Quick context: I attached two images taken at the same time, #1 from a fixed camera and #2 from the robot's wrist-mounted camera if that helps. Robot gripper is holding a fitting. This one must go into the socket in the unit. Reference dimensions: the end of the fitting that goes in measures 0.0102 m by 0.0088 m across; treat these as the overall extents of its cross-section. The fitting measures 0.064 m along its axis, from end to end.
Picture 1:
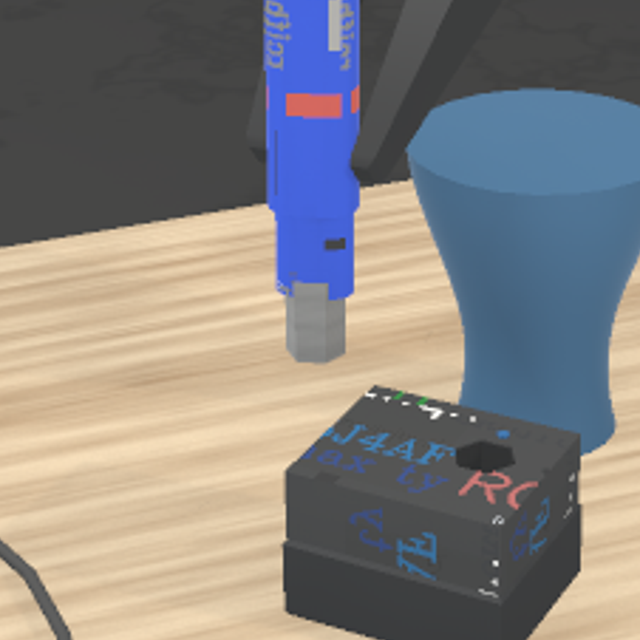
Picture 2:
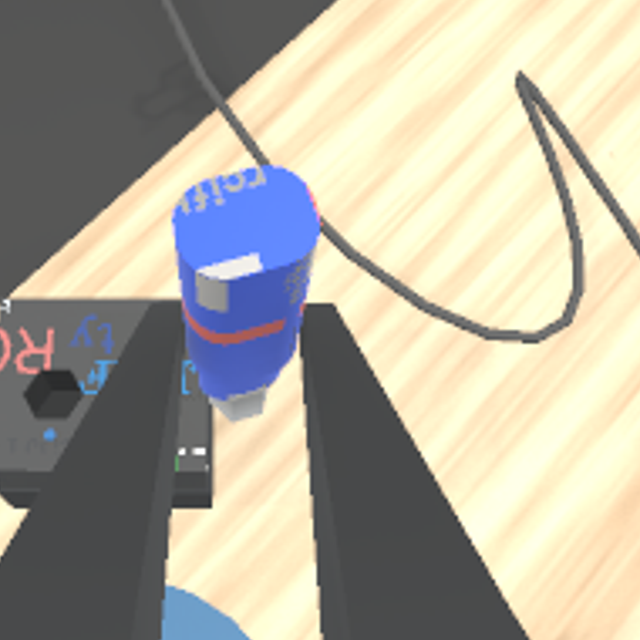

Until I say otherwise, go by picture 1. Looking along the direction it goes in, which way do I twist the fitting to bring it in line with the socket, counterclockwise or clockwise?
Twist it 17° clockwise.

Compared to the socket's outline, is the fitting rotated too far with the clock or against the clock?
against

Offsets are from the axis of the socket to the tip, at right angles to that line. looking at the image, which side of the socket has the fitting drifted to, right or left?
left

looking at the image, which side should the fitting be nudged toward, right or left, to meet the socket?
right

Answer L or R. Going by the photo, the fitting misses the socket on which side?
L

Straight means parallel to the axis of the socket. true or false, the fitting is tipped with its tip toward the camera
true

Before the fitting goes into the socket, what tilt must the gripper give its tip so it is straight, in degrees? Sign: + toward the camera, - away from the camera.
-3°

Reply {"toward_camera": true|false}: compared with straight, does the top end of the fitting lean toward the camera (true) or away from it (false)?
{"toward_camera": false}

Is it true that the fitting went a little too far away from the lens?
Yes

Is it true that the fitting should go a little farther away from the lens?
No
